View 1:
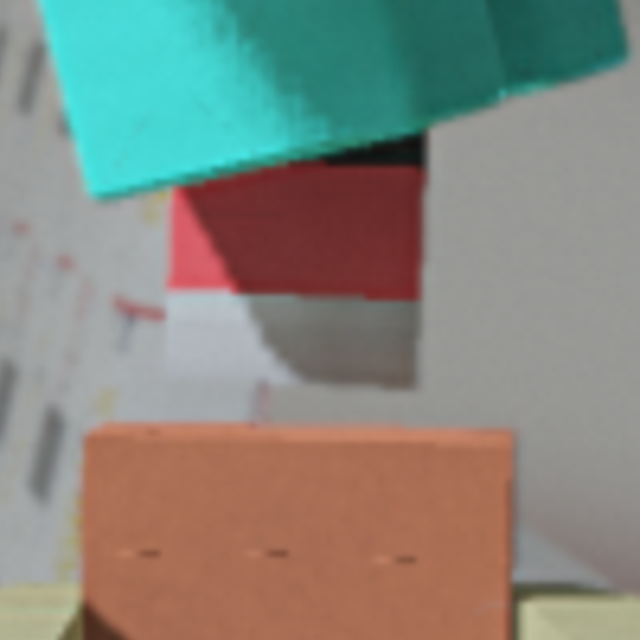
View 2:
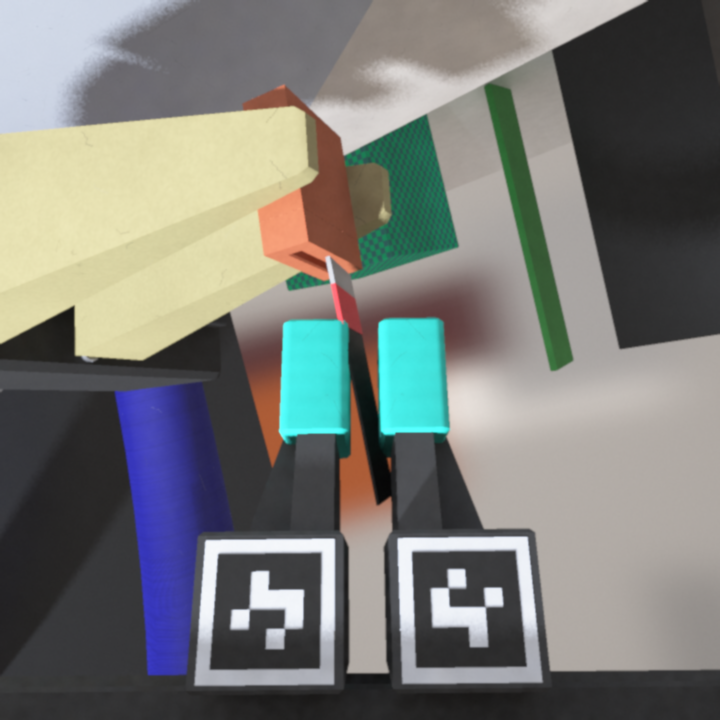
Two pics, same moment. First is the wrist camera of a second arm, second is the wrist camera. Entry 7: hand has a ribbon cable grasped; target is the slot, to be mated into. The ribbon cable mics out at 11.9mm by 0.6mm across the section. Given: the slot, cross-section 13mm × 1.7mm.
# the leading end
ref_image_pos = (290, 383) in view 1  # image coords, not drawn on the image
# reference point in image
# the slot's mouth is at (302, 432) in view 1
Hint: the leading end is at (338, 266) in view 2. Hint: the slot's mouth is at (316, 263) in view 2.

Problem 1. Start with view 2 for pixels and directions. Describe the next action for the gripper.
Swing the ribbon cable's rear end 2° left, pivoting on its leading end. Turn it 11° counterclockwise, as seen from its rear end. Shift the ribbon cable 0.0032 m left and 0.0025 m to the far side. Then slide it straight in.

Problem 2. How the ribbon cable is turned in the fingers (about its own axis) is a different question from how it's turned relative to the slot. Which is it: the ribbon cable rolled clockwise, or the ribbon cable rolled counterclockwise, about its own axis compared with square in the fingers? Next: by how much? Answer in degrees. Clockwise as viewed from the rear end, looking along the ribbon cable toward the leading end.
13° counterclockwise

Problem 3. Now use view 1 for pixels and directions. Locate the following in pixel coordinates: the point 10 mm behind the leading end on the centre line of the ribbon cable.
(299, 163)

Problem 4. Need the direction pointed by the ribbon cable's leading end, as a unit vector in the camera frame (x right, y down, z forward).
[-0.04, 1.00, 0.01]

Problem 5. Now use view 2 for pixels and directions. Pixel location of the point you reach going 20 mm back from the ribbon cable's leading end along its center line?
(365, 396)

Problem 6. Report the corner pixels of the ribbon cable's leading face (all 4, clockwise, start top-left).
(325, 256), (329, 255), (350, 274), (346, 275)

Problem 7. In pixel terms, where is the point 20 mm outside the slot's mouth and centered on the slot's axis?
(336, 389)

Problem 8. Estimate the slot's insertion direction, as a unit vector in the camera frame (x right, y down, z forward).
[-0.16, -0.98, 0.15]

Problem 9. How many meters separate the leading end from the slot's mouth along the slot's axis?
0.0019 m

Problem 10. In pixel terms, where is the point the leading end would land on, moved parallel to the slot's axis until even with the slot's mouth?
(336, 254)

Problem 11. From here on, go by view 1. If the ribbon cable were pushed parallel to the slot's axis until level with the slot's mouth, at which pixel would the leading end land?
(289, 424)

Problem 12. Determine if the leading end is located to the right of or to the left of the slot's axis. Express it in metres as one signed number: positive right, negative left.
-0.0006

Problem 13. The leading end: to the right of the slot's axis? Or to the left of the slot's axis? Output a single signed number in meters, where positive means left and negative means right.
0.0006
